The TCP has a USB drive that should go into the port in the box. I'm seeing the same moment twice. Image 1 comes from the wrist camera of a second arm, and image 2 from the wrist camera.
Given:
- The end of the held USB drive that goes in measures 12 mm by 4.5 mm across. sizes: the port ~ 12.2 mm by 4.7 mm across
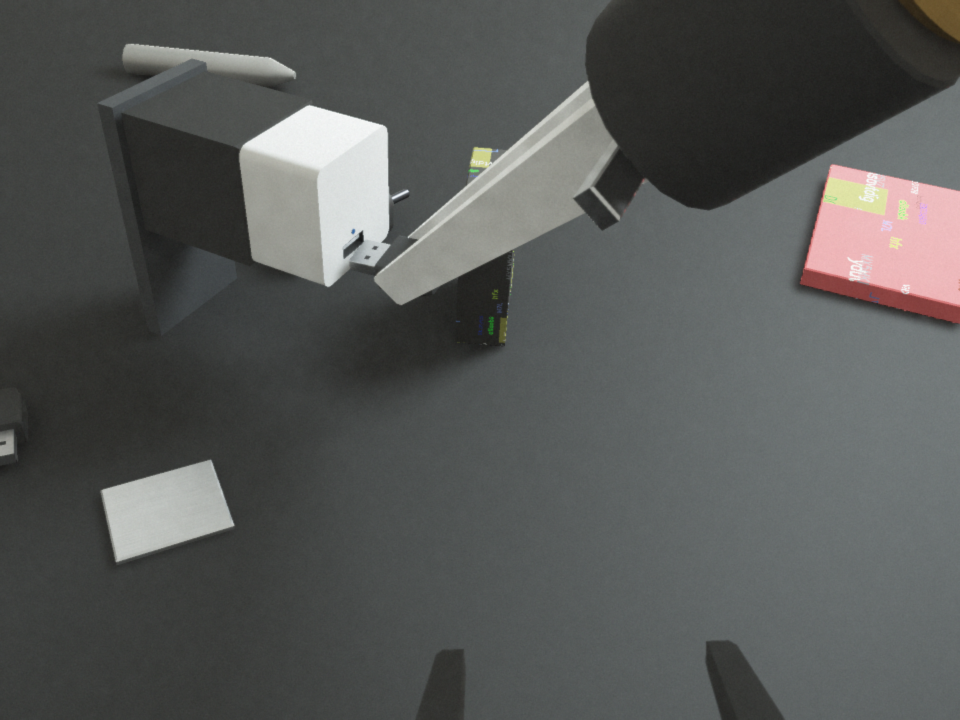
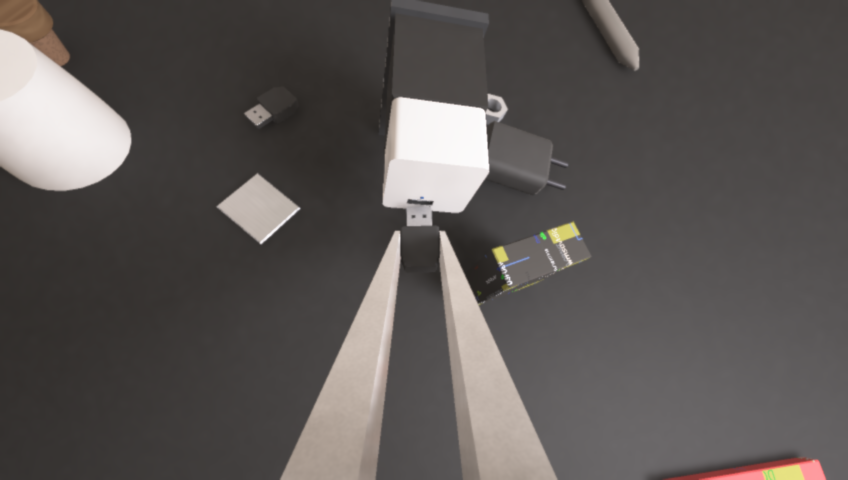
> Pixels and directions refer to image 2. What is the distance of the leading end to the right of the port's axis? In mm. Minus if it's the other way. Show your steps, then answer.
Leading end at (418, 208), port at (420, 202)
Gap along the axis ≈ 1.8 mm
Pushed straight in, it lands at (418, 205)
Its miss has a component of 1.3 px to the left
Scale that way ≈ 2.04 px/mm
Offset = 1.3 / 2.04 = 0.6 mm
Answer: -0.6
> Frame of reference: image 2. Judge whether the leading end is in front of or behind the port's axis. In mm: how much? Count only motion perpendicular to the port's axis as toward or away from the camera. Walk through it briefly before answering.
Image 2: leading end at (418, 208), port at (420, 202)
Image 1: leading end at (358, 254), port at (353, 244)
Let g be the gap along the axis, d the offset away from image 2's camera, and s the offset to the right in image 2
s ≈ -0.6 mm
In image 2 it looks 3.1 mm out along the axis: 0.9 g + 0.44 d = 3.1
In image 1 it looks 2.8 mm across the axis (down is positive): 0.69 d - 0.73 s = 2.8
Solving: g = 1.8 mm, d = 3.4 mm
Answer: 3.4 mm behind
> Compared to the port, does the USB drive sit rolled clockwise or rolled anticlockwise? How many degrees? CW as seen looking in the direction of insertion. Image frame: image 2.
10 degrees anticlockwise
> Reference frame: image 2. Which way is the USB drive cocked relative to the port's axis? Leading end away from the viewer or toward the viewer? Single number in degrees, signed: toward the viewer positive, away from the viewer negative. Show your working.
If it were straight, the USB drive would be seen about 65° from end-on
It's seen about 60° from end-on
Its tail end leans 65 - 60 = 5° toward the viewer, so its leading end points away from the viewer
Answer: -5
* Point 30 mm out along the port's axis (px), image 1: (430, 269)
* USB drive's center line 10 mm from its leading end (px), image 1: (383, 260)
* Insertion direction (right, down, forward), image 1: [-0.89, -0.32, 0.33]
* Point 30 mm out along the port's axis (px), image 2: (419, 261)
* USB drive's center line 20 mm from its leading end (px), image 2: (419, 245)
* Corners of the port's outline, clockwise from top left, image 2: (408, 198), (433, 201), (431, 205), (407, 203)
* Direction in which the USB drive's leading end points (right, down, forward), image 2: [-0.03, -0.91, 0.42]
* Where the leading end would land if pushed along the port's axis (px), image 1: (353, 253)
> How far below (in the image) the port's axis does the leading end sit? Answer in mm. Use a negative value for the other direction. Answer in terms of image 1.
2.8
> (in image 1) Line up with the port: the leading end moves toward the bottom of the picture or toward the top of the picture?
Up
